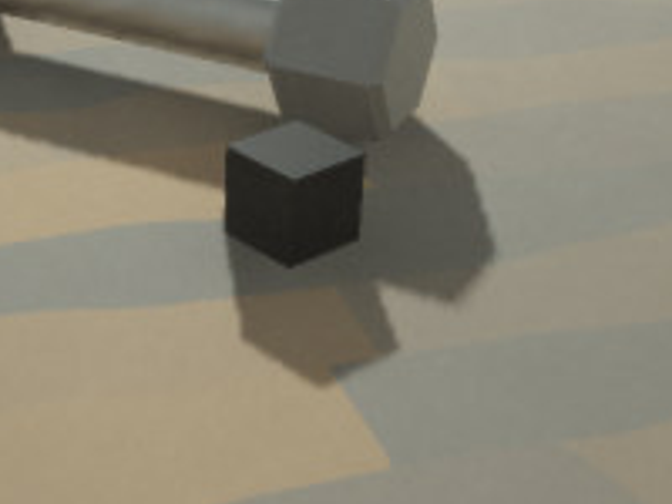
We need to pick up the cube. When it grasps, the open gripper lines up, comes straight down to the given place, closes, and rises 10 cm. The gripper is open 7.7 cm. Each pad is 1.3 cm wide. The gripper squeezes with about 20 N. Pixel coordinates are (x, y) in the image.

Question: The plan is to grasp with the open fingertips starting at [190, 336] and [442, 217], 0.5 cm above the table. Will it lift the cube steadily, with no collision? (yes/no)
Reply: no
